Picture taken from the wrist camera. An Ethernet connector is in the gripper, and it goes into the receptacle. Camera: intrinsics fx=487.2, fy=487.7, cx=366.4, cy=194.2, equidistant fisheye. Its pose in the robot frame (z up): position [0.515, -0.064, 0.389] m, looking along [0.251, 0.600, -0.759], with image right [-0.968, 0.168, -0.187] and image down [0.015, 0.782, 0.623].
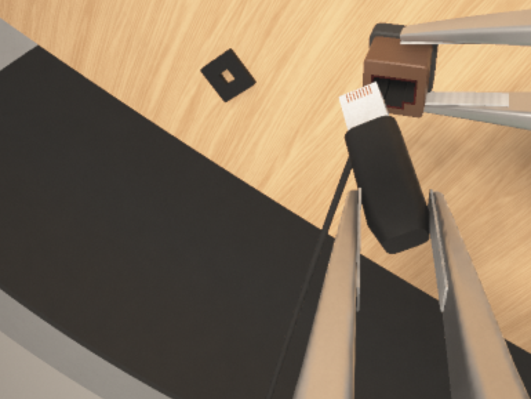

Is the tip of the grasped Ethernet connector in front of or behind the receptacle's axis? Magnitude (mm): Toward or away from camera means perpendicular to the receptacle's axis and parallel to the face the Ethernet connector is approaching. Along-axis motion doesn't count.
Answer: 3.8 mm behind

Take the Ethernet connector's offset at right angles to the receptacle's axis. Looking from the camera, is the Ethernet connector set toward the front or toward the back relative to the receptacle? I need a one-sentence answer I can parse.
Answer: It is set toward the back.

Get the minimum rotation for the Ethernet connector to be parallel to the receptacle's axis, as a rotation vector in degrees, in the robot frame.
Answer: [17, 22, -2]

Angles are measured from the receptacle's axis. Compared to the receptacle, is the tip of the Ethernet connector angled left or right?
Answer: Left.

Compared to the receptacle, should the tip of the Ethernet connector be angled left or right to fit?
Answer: Right.

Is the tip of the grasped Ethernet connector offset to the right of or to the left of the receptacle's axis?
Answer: Left

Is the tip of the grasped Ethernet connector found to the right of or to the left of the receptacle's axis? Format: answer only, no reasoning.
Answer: Left

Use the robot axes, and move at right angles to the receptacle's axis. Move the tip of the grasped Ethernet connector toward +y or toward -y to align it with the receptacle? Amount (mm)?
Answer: 0.3 mm +y

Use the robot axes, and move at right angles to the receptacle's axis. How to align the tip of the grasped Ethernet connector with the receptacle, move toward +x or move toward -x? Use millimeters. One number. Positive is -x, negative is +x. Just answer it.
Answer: 9.3

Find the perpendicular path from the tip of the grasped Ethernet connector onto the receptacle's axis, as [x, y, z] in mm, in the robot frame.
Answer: [-9.3, 0.3, 0.2]

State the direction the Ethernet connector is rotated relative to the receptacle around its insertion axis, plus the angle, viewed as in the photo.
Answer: counterclockwise, 20°

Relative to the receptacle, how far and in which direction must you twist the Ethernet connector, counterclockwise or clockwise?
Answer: Twist it 20° clockwise.

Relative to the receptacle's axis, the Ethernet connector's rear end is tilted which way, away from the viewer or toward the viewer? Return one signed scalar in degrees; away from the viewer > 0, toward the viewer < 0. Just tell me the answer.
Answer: 6

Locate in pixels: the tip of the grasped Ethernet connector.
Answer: [360, 95]

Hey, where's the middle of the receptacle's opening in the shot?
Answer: [393, 89]

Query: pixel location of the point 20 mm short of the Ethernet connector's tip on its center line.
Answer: [376, 147]

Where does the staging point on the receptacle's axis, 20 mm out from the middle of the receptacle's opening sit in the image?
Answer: [381, 129]

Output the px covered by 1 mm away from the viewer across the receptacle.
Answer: 2.9

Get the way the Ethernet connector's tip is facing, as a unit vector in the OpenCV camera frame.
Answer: [-0.22, -0.82, 0.53]

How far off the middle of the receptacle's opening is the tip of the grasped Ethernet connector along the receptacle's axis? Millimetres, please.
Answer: 2.9 mm

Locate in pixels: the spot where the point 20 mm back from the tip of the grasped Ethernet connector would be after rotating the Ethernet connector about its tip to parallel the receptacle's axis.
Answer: [344, 136]

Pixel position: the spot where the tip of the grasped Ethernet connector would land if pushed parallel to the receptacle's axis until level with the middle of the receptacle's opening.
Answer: [362, 90]

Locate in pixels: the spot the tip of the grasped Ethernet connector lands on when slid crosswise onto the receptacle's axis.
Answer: [392, 95]
